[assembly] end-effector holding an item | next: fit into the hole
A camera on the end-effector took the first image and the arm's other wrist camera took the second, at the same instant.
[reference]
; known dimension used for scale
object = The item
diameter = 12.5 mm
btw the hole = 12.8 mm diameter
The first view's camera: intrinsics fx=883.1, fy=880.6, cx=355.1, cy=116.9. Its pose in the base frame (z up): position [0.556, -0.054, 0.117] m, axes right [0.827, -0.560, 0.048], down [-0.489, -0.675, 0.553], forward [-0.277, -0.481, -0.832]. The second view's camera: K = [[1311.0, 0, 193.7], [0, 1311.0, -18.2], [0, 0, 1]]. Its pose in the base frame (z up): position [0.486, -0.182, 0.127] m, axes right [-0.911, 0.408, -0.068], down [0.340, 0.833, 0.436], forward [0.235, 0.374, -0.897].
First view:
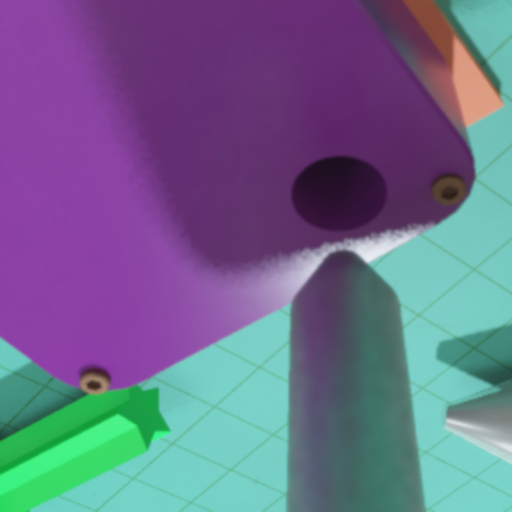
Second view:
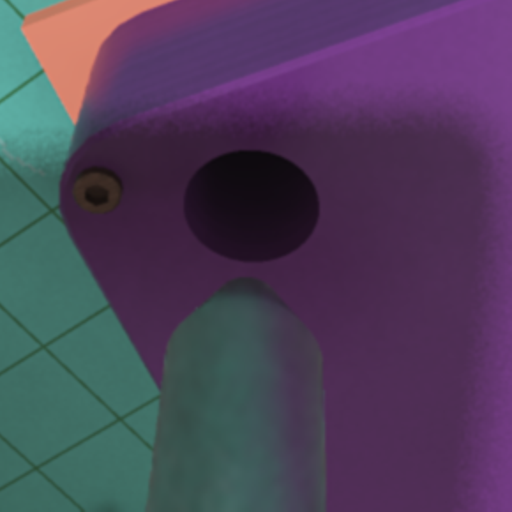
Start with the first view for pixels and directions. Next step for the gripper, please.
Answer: It's lined up and straight, so slide it straight in.
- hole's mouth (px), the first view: (339, 194)
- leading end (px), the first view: (343, 265)
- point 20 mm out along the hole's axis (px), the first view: (345, 304)
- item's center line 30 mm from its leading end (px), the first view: (354, 492)
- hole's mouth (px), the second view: (251, 207)
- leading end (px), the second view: (246, 301)
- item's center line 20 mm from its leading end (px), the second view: (237, 486)
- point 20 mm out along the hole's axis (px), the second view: (243, 354)
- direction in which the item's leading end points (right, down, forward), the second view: [0.07, -0.44, 0.90]
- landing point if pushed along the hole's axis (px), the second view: (251, 207)
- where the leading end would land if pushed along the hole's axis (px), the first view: (339, 194)
